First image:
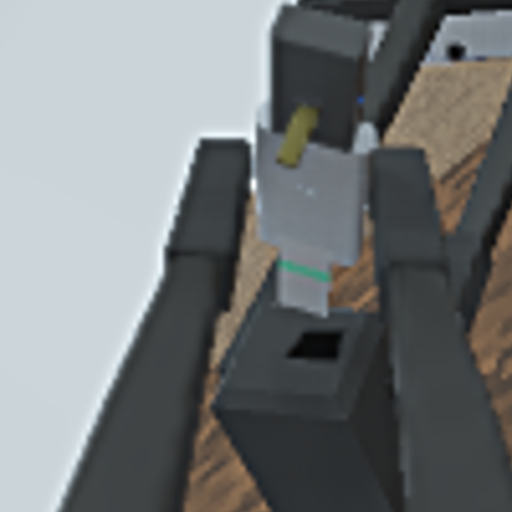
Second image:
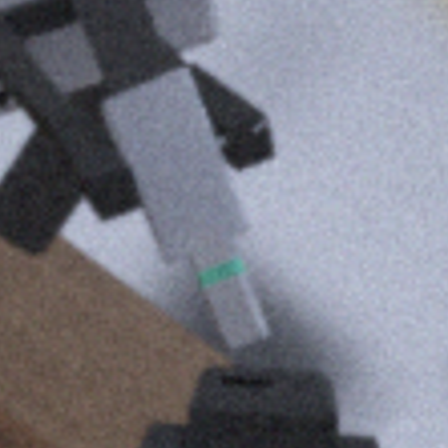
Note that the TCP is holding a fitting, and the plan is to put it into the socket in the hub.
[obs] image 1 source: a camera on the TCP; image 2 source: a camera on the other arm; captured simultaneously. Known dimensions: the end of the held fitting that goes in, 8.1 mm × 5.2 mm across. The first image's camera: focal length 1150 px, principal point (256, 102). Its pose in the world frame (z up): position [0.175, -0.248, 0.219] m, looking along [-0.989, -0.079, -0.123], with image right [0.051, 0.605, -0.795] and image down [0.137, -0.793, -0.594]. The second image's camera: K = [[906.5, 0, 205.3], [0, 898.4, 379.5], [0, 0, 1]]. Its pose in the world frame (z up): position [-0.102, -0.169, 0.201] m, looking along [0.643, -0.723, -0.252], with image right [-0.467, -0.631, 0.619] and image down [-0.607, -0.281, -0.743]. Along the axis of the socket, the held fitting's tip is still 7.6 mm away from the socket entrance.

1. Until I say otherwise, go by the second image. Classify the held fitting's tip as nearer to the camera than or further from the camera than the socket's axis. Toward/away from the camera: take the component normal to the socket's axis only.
nearer
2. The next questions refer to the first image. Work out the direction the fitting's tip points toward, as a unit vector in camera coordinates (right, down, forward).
[0.01, 0.61, 0.79]
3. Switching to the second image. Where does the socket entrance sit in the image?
(245, 381)
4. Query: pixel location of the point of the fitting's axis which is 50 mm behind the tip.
(135, 67)
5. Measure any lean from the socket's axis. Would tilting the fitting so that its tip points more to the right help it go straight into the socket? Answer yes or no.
no
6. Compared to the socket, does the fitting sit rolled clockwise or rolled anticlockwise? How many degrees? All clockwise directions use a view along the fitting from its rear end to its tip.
Can't tell exactly from this view: probably between 17 deg clockwise and 12 deg anticlockwise. A closer look or another angle would help.
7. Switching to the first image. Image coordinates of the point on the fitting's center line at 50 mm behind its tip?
(316, 108)
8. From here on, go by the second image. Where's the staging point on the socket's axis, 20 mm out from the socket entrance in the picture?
(252, 269)
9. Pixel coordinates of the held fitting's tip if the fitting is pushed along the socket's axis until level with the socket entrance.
(245, 386)
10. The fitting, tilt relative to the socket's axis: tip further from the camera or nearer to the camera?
nearer
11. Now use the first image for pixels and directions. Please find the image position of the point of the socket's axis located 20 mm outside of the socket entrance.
(273, 255)
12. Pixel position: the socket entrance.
(316, 343)
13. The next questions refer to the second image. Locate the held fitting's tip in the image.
(247, 343)
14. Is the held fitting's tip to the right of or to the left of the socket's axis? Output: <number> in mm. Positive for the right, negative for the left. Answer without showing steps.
0.0
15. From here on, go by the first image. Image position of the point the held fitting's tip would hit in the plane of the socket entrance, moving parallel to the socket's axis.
(323, 328)
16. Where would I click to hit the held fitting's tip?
(307, 296)
